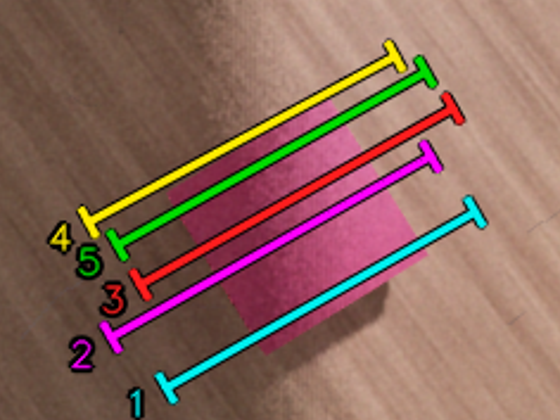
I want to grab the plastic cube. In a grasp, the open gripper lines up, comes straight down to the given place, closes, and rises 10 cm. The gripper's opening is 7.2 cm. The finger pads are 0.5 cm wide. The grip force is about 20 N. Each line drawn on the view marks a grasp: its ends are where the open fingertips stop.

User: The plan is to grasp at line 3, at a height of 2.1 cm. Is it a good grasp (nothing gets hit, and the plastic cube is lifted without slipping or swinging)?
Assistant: Yes
